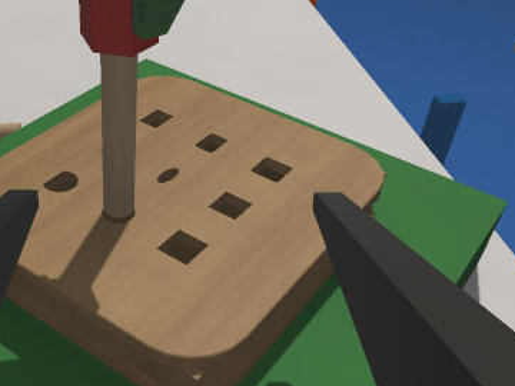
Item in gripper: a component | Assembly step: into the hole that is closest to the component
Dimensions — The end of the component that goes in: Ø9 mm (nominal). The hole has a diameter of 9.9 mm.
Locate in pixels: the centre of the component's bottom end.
[118, 207]
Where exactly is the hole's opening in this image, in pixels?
[118, 212]
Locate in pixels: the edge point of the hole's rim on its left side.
[101, 212]
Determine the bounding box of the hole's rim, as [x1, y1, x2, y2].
[101, 201, 135, 223]
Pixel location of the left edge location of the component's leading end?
[103, 207]
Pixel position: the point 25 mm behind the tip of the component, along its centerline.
[119, 135]
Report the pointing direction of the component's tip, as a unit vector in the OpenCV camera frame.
[-0.07, 0.70, 0.71]
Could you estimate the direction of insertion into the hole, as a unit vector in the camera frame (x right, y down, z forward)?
[-0.03, 0.72, 0.69]
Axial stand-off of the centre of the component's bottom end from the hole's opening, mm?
1.7 mm
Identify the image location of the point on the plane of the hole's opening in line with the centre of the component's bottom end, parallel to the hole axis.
[119, 212]
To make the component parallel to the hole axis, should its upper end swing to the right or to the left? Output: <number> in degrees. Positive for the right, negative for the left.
-2.0
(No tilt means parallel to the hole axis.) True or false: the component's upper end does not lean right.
false
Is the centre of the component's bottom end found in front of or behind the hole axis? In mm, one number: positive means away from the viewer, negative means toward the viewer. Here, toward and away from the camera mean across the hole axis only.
0.1
